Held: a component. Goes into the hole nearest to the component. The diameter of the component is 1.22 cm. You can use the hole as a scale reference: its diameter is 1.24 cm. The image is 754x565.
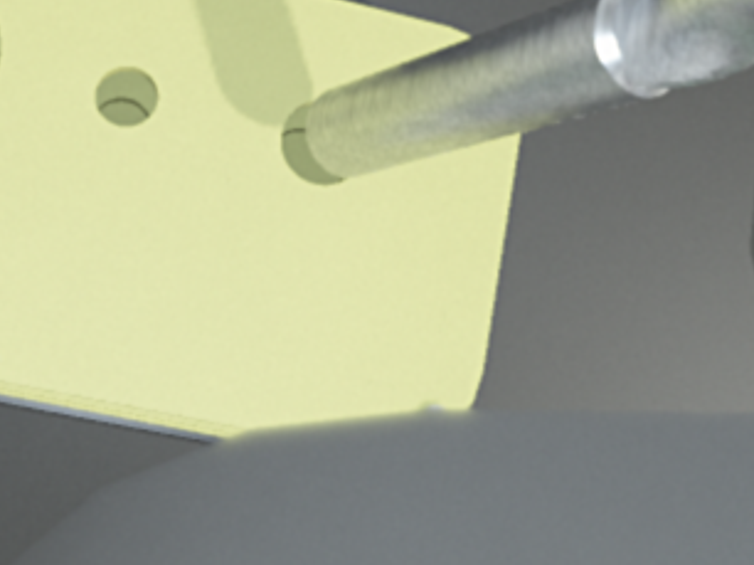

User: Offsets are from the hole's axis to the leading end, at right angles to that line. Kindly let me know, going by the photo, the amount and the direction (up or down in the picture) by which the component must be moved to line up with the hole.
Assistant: Up, 2 mm
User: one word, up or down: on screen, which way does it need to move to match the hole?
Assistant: up
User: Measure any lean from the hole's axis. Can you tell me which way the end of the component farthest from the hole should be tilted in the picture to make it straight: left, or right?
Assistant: Left
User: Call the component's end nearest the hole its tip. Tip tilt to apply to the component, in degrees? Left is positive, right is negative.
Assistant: -21.4°
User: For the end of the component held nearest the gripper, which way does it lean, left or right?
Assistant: right
